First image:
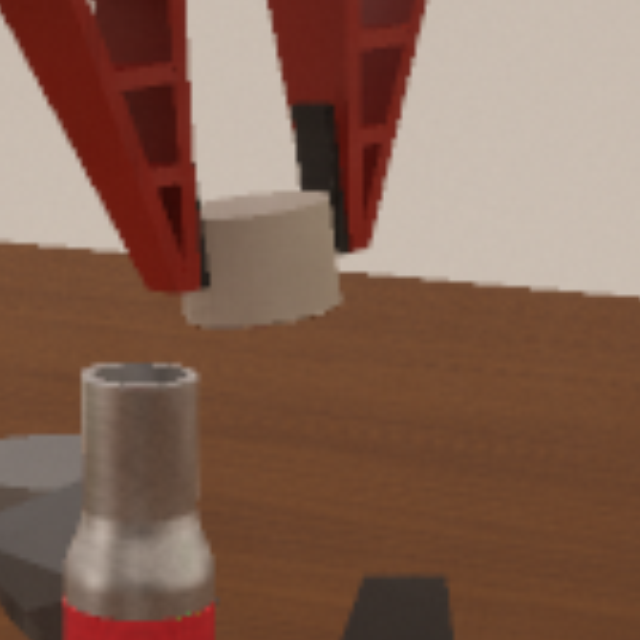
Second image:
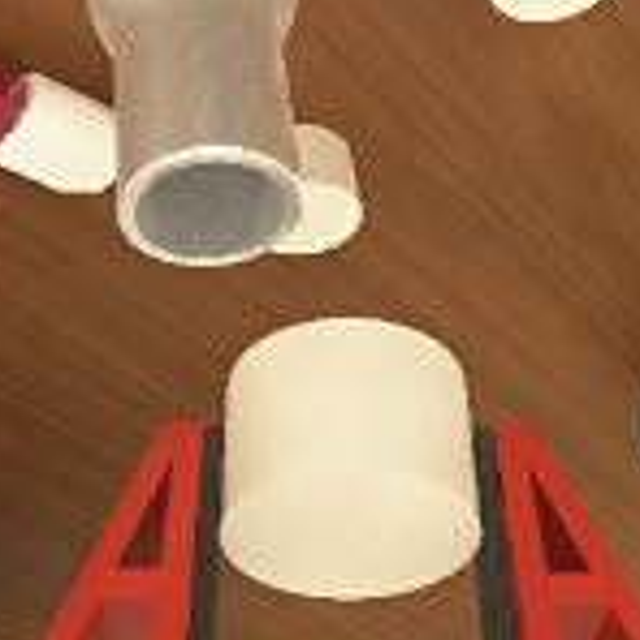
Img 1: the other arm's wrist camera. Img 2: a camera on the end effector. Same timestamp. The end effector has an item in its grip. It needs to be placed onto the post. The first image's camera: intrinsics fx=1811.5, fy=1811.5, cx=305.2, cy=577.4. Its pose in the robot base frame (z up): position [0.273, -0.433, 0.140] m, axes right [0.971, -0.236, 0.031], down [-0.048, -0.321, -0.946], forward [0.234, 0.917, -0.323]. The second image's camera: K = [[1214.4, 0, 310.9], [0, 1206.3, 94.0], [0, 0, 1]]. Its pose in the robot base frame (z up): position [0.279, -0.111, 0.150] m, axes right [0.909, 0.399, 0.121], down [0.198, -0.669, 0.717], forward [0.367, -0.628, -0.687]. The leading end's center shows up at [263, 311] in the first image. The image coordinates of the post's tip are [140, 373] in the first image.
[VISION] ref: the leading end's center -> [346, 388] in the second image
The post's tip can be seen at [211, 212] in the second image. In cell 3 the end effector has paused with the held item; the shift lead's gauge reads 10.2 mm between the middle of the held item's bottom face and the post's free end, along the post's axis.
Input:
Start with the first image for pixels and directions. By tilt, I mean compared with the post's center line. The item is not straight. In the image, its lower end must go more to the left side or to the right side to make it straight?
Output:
left

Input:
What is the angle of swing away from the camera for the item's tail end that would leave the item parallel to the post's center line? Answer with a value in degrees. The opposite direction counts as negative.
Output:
0

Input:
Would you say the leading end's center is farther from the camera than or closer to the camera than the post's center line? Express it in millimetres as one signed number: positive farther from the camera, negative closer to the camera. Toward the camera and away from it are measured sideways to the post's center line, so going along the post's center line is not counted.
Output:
-6

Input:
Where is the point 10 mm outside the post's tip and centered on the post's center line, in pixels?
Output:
[140, 302]

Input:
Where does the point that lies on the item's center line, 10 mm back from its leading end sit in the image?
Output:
[254, 237]

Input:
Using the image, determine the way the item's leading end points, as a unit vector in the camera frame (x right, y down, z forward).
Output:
[0.11, 0.94, 0.33]

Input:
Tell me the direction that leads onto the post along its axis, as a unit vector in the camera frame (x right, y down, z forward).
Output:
[-0.03, 0.95, 0.32]

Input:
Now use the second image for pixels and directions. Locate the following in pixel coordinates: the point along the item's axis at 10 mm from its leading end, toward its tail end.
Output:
[348, 489]

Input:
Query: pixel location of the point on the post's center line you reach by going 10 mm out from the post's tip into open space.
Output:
[219, 309]

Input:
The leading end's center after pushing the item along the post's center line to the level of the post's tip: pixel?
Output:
[331, 294]

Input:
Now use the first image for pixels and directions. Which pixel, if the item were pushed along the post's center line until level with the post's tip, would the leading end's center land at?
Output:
[261, 385]

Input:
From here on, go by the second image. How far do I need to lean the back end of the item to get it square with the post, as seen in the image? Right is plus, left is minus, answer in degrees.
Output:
7°

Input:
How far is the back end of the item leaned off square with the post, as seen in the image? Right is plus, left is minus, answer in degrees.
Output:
-7°

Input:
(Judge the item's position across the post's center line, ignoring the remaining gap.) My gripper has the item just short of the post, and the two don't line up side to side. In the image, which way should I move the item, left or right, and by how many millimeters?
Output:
Left, 10 mm

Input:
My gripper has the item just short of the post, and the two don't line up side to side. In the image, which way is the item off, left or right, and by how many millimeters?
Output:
Right, 10 mm
